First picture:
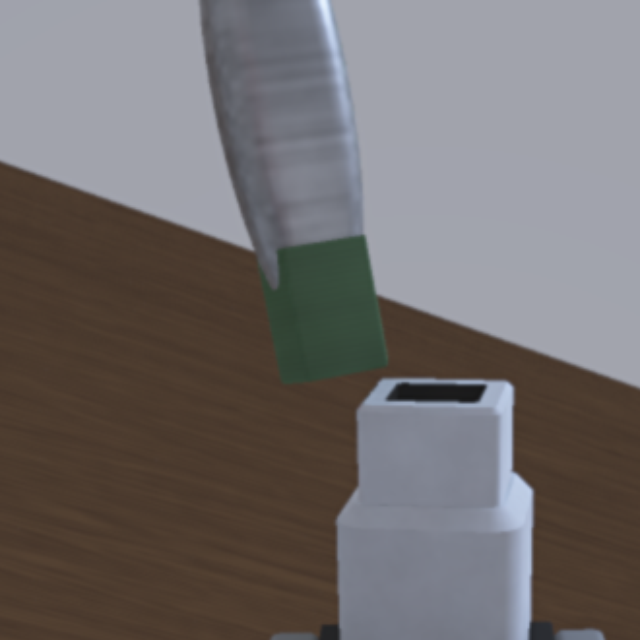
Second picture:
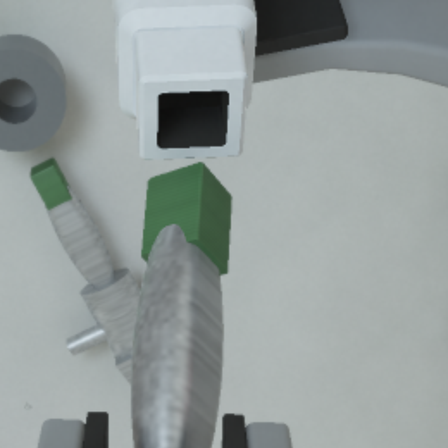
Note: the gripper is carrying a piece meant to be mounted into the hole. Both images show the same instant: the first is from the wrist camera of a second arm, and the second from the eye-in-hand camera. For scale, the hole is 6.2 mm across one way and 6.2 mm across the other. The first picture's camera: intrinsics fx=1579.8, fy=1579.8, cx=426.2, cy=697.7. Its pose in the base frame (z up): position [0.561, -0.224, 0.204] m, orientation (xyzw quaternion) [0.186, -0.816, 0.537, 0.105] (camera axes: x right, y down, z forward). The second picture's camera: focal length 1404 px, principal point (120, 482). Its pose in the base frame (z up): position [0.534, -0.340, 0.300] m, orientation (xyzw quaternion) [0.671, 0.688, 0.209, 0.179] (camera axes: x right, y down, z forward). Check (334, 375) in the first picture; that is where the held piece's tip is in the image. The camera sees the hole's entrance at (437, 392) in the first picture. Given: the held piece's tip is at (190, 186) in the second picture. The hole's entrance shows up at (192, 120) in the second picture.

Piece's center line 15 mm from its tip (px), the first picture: (290, 142)
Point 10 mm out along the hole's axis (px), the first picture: (436, 236)
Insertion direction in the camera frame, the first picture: [0.01, 0.92, 0.38]
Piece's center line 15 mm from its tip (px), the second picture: (180, 327)
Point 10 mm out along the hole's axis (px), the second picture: (201, 198)
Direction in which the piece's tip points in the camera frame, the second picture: [0.08, -0.91, 0.42]
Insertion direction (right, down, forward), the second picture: [-0.04, -0.81, 0.58]
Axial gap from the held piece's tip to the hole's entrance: 1.0 mm
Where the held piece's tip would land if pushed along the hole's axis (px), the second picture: (189, 179)
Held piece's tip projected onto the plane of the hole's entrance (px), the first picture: (335, 390)
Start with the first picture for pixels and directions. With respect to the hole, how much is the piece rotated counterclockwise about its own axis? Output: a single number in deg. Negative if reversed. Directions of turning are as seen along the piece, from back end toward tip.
31.1
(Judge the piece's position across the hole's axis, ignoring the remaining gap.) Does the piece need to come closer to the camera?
Yes.
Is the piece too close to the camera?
No.
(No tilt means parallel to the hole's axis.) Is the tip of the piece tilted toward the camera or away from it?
toward
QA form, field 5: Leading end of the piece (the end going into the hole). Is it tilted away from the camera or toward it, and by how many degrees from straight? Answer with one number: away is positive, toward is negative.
-8.9°
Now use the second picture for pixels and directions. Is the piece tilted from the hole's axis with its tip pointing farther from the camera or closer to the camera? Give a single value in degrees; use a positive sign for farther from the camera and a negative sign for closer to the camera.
-10.1
